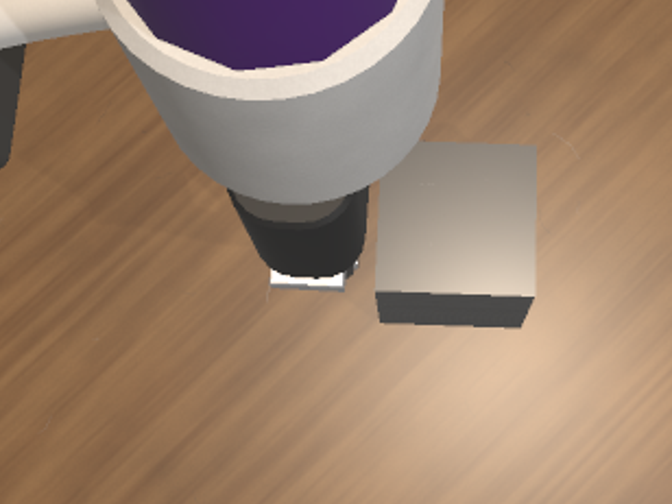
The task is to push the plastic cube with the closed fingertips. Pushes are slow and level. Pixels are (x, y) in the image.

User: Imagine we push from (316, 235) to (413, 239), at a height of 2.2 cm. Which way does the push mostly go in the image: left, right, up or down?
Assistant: right

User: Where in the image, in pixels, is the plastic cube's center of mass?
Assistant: (454, 238)

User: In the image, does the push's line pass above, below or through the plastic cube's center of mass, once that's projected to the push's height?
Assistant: Through it

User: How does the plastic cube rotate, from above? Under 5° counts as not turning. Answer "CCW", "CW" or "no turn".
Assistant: no turn
